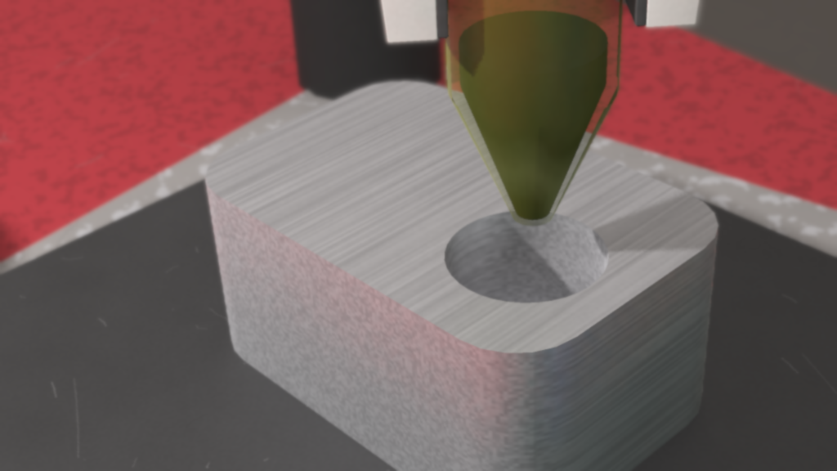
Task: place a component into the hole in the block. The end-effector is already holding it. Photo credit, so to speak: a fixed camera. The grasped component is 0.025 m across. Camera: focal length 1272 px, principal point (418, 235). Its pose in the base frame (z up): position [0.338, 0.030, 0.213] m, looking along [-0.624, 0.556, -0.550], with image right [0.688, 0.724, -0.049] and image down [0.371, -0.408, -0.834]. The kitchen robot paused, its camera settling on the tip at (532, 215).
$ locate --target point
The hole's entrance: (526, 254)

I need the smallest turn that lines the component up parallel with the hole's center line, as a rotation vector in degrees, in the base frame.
[0, 0, 0]

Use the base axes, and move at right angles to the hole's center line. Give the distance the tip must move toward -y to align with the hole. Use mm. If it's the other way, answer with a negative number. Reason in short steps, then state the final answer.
Move to the right ≈ -1.1 mm, along [0.74, 0.67, 0.00]
Move away from the viewer ≈ -0.3 mm, along [-0.67, 0.74, 0.00]
y: -1.1 × 0.67 + -0.3 × 0.74 = -1.0 mm
Answer: 1.0

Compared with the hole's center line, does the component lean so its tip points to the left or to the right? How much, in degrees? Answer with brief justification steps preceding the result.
Tip at (532, 215)
30 mm back along its center line: (532, 37)
If it were straight, that would be at (532, 37)
The difference has a component of 0.0 px to the left
At about 7.06 px/mm, that's 0.0 / 7.06 = 0.0 mm
Its back end leans asin(0.0 / 30) = 0° that way
Answer: 0 degrees

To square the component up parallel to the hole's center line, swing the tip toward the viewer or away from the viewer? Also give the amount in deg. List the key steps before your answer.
Tip at (532, 215)
30 mm back along its center line: (532, 37)
If it were straight, that would be at (532, 37)
The difference has a component of 0.0 px toward the viewer
At about 2.97 px/mm, that's 0.0 / 2.97 = 0.0 mm
Its back end leans asin(0.0 / 30) = 0° that way
Answer: 0 degrees

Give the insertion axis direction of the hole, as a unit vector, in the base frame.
[0.00, 0.00, -1.00]

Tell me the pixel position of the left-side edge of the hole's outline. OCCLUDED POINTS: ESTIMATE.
(444, 254)

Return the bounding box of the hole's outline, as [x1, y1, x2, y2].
[445, 210, 608, 302]

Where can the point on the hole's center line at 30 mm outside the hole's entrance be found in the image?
(525, 83)

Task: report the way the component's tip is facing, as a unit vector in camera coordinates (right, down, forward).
[0.05, 0.83, 0.55]

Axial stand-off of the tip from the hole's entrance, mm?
7.1 mm

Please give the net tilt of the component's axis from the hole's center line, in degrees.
0
